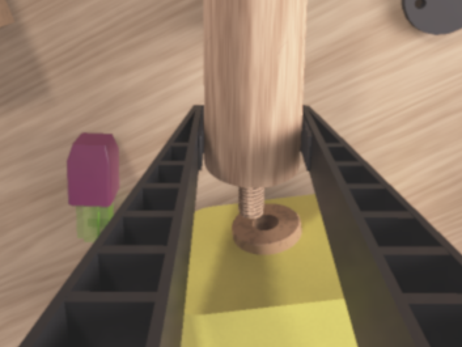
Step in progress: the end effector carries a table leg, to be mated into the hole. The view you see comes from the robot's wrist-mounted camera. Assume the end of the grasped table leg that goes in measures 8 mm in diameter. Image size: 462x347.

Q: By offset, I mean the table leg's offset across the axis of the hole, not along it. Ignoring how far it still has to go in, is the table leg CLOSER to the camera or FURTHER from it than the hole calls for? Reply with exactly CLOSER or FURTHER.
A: CLOSER

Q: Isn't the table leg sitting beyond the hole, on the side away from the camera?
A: No

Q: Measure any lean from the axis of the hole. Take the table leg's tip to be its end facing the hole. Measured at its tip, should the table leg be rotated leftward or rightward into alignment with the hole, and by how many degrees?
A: Rightward, 8°

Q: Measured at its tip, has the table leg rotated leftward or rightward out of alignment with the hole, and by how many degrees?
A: Leftward, 8°

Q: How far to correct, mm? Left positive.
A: -4.1 mm

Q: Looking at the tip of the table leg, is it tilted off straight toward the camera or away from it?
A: Away

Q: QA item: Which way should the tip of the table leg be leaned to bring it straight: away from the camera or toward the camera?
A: The tip should be leaned 4° toward the camera.

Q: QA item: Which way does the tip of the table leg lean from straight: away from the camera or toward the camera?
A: The tip leans 4° away from the camera.
